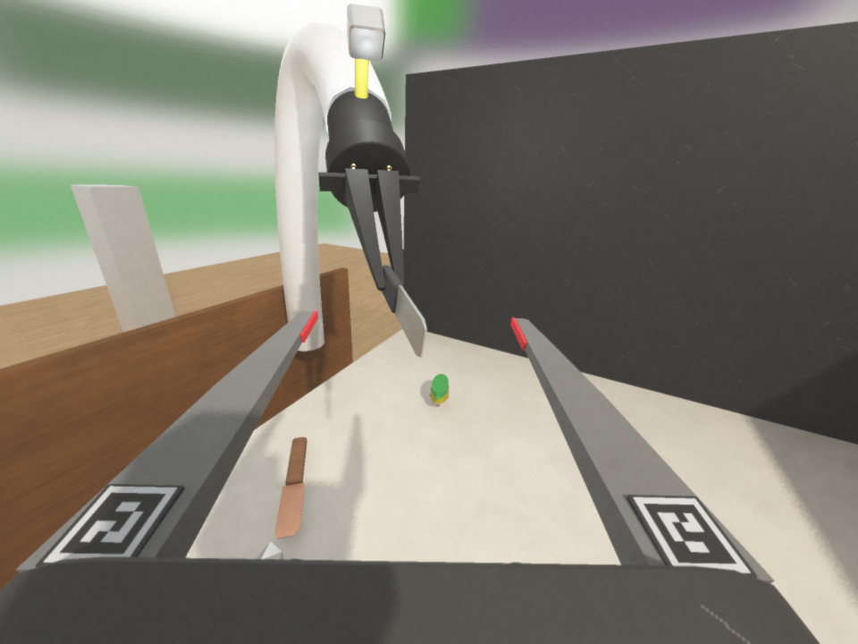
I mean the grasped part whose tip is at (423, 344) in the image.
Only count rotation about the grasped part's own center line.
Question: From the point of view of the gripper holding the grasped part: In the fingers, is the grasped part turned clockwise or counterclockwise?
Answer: Counterclockwise

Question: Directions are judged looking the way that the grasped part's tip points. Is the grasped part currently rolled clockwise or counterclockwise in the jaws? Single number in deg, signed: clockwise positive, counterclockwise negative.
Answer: -6

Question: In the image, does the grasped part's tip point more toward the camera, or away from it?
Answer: Toward

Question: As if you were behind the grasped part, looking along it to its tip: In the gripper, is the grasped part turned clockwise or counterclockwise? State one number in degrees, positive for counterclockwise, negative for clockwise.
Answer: 6
